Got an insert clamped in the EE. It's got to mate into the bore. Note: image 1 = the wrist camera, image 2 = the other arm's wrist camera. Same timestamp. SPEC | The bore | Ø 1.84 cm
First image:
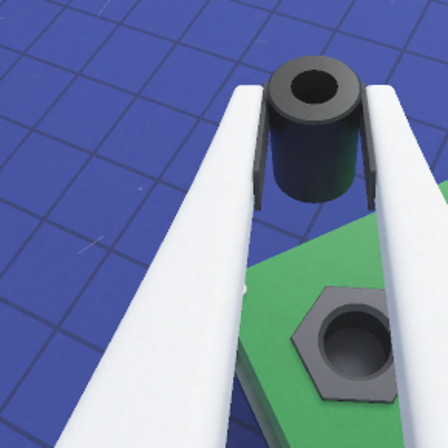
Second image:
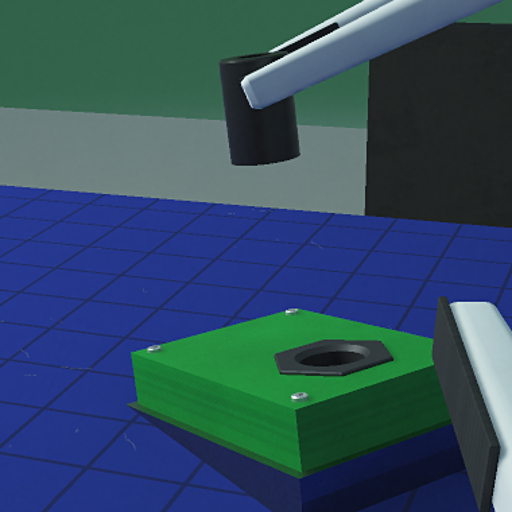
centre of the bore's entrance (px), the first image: [357, 340]
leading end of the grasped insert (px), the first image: [314, 169]
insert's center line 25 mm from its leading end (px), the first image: [314, 88]
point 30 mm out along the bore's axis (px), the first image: [369, 291]
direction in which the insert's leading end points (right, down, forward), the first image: [-0.01, 0.63, 0.77]
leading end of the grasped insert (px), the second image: [265, 158]
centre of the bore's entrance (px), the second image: [332, 355]
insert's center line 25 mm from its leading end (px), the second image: [253, 57]
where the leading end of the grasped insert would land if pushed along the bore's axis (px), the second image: [287, 375]
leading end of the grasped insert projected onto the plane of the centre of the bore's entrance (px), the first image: [305, 289]
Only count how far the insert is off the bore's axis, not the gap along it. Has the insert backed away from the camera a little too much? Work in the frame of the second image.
No
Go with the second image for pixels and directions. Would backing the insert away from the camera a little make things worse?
No
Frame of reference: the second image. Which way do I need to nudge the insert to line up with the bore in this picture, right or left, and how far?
Right, 12.7 mm
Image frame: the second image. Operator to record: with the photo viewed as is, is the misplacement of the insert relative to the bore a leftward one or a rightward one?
Leftward
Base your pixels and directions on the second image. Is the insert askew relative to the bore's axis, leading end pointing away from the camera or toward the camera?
away
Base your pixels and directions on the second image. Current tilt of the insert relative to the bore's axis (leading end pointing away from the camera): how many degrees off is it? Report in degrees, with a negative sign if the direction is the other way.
3
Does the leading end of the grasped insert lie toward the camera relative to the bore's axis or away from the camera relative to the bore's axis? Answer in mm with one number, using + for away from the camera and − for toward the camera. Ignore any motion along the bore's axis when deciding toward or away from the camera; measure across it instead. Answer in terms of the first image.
12.3
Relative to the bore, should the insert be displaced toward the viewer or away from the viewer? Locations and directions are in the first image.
Toward the viewer
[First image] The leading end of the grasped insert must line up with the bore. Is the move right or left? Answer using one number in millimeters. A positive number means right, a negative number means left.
16.3
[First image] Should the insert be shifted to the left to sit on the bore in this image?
No
